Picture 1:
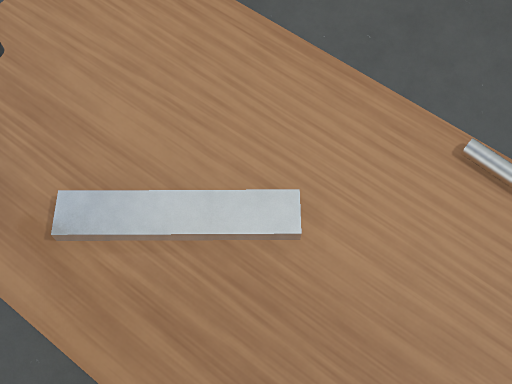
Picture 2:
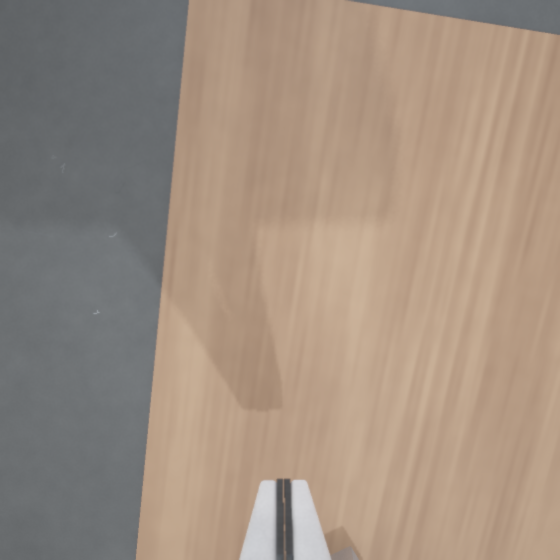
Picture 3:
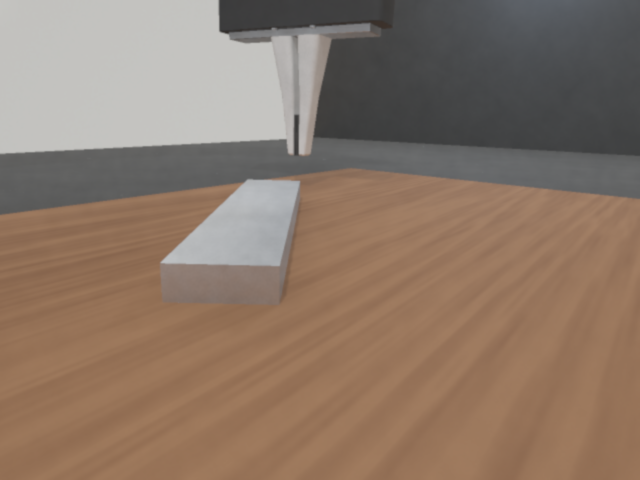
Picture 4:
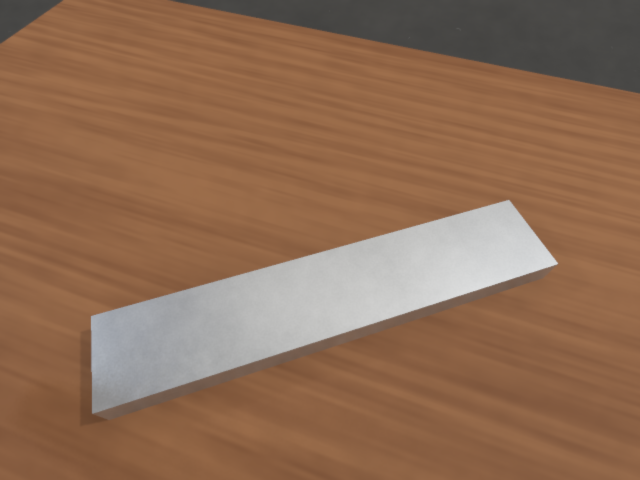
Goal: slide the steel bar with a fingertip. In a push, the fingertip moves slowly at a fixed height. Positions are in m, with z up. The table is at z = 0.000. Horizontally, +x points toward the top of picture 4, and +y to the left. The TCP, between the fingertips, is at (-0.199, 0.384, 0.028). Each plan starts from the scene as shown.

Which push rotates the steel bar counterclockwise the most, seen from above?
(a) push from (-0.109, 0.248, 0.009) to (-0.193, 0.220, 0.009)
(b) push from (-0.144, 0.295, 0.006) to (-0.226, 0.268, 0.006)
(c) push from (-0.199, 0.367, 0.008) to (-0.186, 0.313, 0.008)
(b)

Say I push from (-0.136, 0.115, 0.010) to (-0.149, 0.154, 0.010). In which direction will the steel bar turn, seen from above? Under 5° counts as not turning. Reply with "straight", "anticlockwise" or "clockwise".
straight

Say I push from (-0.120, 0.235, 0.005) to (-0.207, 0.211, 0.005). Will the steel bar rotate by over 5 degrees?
Yes

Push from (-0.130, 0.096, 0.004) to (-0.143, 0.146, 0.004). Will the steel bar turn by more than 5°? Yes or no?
No
